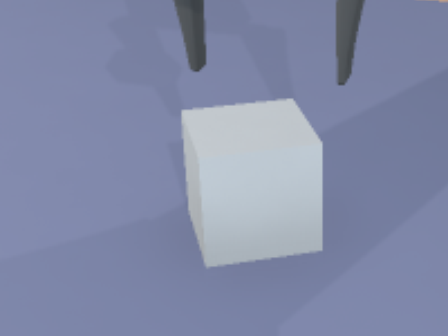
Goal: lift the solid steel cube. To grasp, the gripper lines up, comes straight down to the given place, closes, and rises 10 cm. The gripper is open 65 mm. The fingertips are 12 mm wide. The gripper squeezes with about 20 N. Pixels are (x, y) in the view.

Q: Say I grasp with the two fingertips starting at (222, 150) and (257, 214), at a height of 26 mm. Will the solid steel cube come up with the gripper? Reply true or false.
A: true
